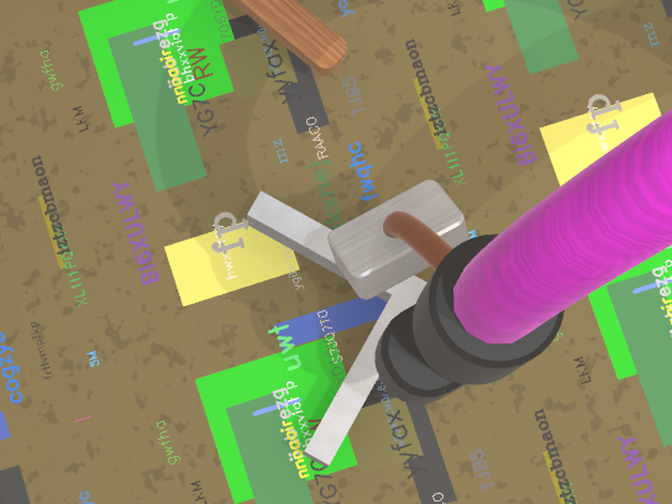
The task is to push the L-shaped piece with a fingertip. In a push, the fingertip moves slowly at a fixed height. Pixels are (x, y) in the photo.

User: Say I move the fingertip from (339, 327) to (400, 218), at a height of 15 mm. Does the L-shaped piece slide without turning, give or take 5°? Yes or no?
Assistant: Yes

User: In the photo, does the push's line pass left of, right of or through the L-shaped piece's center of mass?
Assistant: Through it

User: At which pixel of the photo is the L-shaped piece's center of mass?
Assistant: (347, 315)

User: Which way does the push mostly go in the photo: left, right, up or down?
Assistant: up
